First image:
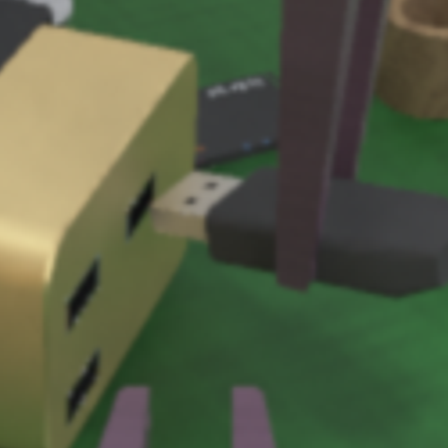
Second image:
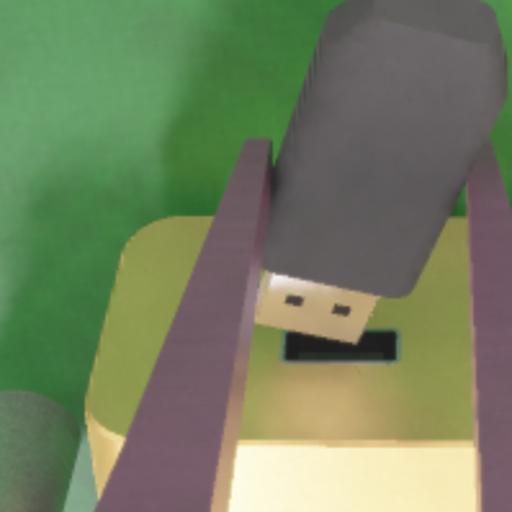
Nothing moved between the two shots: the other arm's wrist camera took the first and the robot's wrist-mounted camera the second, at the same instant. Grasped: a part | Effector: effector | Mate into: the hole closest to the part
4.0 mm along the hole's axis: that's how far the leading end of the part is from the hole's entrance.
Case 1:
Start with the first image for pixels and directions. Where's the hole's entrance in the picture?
(140, 207)
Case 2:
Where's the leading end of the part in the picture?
(173, 200)
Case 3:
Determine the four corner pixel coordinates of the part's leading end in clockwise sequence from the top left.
(147, 205), (193, 170), (197, 196), (152, 231)
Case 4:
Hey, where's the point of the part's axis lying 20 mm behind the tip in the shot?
(282, 221)
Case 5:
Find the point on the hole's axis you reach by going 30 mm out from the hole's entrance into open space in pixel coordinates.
(330, 247)
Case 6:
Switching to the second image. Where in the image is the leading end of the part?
(307, 318)
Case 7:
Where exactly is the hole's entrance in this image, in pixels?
(340, 346)
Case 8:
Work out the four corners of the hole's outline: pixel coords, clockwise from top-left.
(286, 330), (397, 330), (396, 362), (283, 361)
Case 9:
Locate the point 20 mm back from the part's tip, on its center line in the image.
(353, 208)
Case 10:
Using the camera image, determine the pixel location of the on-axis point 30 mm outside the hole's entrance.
(334, 128)
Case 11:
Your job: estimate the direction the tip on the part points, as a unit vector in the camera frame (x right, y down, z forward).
[-0.29, 0.66, 0.70]
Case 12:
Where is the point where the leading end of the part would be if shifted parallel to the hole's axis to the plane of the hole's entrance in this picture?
(308, 345)
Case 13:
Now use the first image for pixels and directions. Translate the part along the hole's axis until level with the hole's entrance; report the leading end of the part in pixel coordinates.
(148, 195)
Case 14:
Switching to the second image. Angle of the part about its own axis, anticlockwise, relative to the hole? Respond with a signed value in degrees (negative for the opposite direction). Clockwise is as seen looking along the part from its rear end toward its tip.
0
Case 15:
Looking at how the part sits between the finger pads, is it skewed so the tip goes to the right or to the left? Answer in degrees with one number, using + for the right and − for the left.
-16
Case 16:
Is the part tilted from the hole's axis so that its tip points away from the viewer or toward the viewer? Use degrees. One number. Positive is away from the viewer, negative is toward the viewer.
14
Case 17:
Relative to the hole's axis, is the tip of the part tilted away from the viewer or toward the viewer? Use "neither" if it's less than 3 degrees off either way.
Away
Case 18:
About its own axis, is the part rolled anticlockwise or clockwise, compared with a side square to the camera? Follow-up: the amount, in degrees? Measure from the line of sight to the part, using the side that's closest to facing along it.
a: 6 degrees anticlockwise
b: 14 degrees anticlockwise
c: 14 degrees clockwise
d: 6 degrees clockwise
b
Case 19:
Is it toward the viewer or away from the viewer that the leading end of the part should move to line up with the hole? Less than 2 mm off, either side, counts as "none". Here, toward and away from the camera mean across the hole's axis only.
none
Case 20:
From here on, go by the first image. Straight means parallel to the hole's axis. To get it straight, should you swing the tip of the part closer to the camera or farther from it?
closer
